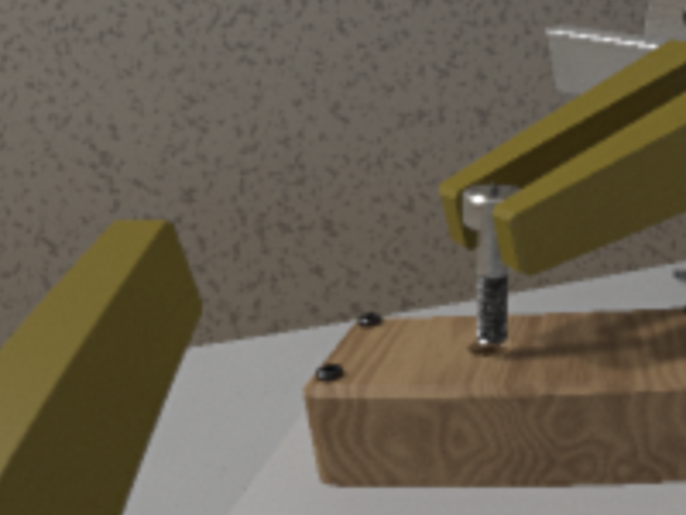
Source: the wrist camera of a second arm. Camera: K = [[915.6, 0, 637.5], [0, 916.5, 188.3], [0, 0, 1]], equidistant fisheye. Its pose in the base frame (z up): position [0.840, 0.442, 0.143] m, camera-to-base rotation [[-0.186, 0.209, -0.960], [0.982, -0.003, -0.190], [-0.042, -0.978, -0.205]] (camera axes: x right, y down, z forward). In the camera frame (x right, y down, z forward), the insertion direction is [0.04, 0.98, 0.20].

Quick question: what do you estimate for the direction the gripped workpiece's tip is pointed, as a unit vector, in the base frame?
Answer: [-0.02, -0.11, -0.99]
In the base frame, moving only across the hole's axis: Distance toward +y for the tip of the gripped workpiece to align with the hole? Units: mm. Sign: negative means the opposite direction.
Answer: -2
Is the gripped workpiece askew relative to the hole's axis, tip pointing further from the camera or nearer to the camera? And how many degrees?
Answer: 3° further
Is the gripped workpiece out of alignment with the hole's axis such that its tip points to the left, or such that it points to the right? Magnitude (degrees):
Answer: 6° left
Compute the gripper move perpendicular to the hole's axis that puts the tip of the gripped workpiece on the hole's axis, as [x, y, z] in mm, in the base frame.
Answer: [-4.4, -2.0, 0.0]
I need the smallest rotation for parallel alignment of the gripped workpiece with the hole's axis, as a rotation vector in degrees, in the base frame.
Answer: [7, -1, 0]
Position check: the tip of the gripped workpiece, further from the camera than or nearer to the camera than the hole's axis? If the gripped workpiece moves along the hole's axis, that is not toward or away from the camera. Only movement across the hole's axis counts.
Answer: nearer
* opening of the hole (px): x=491, y=347
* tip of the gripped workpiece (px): x=492, y=339
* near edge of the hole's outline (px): x=492, y=353
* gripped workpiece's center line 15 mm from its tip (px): x=493, y=263
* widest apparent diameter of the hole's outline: 37 px
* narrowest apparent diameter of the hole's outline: 13 px
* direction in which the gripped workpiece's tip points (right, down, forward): [-0.07, 0.97, 0.24]
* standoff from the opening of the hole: 3 mm
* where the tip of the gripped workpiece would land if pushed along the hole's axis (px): x=493, y=356
